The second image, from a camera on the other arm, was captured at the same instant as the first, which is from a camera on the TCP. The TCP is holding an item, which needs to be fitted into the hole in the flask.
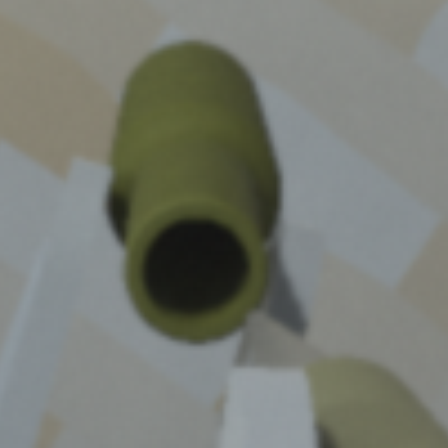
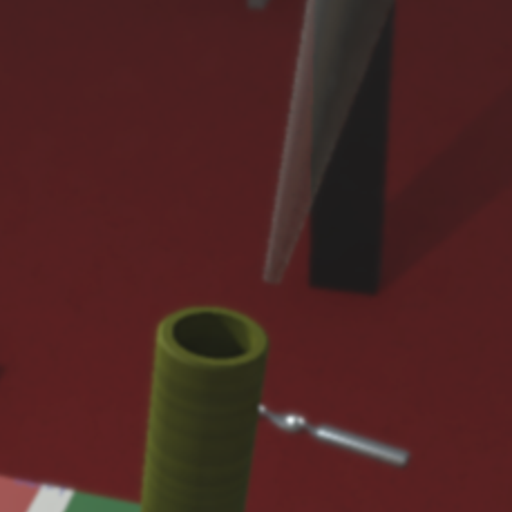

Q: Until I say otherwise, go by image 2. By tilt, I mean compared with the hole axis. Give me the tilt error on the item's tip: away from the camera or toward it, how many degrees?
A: Toward the camera, 3°
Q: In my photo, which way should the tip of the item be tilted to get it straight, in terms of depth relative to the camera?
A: Away from the camera
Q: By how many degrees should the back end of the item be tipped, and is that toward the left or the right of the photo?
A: 6°, toward the left.
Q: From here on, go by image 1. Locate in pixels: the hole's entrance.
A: (196, 271)
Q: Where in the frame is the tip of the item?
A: (256, 321)
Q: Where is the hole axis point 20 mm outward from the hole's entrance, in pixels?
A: (198, 321)
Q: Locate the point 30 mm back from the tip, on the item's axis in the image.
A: (323, 419)
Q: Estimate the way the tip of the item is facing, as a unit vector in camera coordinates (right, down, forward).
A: [-0.10, 0.02, 0.99]
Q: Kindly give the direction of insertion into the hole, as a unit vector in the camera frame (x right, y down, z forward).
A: [0.02, 0.03, 1.00]
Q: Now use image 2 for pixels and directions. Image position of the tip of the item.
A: (271, 279)
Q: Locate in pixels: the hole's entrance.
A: (213, 334)
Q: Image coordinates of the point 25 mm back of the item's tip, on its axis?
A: (335, 51)
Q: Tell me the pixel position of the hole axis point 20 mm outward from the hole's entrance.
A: (234, 166)
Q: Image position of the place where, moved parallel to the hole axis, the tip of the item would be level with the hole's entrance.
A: (262, 342)
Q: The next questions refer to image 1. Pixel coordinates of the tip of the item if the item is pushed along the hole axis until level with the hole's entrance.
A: (253, 302)
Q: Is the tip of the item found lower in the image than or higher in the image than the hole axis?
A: lower
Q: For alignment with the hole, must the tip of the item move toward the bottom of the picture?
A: no
